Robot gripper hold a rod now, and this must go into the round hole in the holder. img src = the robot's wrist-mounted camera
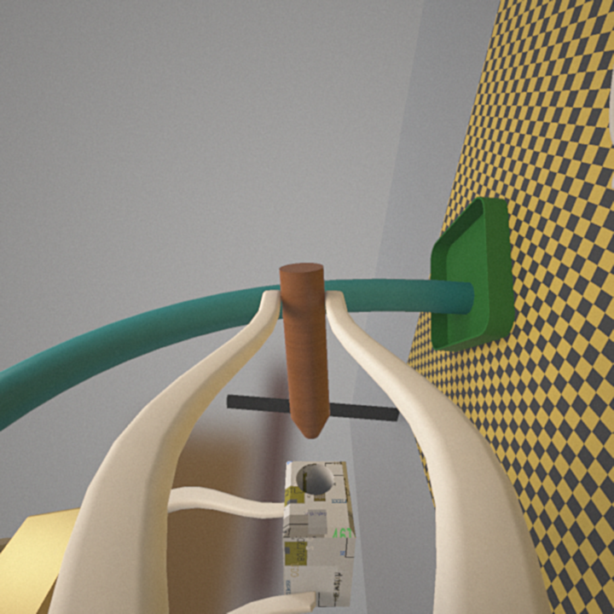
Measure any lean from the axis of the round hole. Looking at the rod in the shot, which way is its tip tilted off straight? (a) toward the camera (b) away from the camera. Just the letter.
a
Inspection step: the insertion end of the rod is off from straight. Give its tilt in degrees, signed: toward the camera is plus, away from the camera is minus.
5°
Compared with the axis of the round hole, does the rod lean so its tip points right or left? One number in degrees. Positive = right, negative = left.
4
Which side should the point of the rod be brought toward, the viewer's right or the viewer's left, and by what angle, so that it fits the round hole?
The viewer's left, 4°
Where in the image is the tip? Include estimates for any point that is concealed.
x=311, y=433
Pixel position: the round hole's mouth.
x=315, y=478
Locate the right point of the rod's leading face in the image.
x=319, y=433
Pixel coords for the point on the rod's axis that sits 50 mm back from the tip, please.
x=304, y=326
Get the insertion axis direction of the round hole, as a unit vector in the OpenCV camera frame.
[-0.01, 0.92, 0.39]
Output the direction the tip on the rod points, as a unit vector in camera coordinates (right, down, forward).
[0.05, 0.95, 0.31]
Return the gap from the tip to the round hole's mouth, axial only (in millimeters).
25.6 mm
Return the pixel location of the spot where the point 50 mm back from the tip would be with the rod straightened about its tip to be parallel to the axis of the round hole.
x=313, y=331
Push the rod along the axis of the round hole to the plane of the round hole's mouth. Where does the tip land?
x=310, y=477
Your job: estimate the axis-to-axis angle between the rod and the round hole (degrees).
6°
